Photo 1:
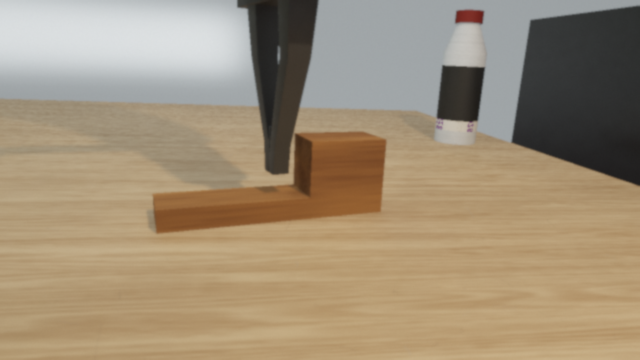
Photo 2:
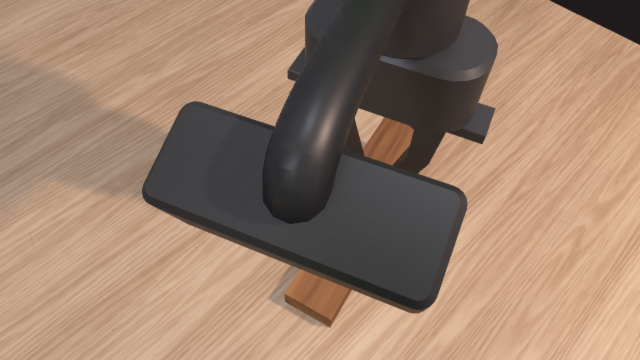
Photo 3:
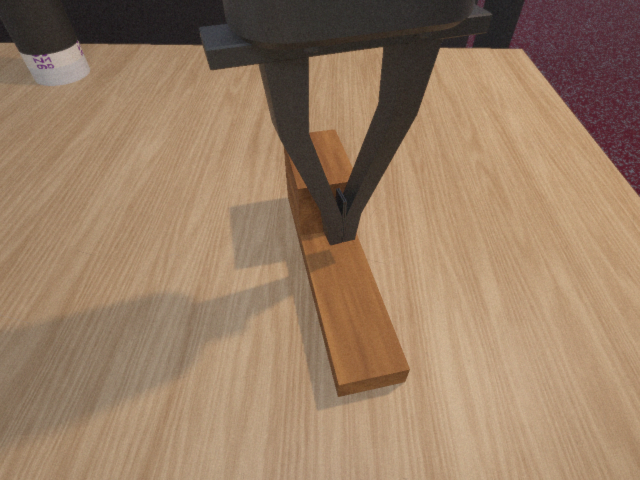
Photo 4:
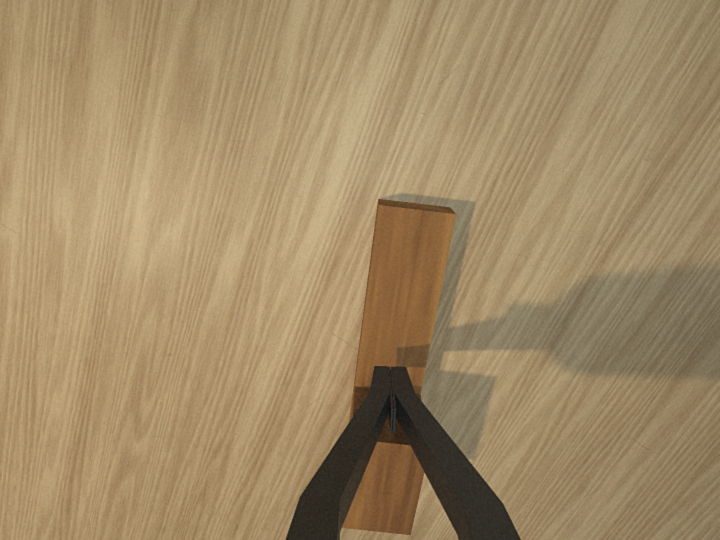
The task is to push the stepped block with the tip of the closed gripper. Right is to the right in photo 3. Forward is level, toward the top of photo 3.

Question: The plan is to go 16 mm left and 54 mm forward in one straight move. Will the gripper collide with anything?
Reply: Yes
